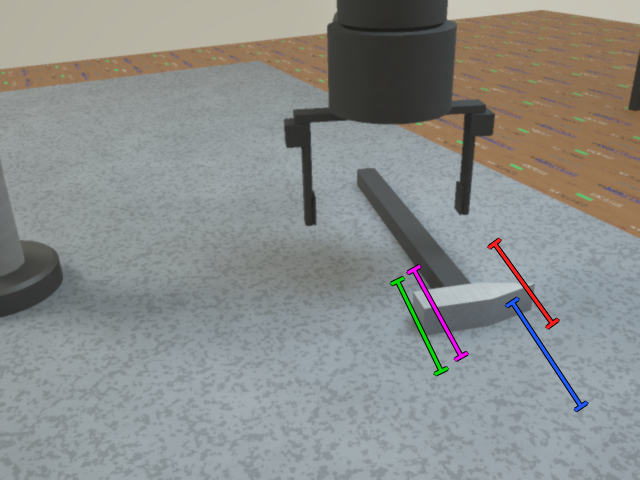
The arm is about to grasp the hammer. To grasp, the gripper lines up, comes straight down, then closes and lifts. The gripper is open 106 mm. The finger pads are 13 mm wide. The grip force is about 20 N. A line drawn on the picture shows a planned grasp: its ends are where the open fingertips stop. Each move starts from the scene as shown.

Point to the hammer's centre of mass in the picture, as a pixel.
[452, 290]

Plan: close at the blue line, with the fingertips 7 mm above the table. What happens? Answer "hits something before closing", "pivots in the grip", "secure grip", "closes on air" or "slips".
hits something before closing

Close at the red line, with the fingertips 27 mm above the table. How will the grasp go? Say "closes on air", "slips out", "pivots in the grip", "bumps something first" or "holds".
closes on air
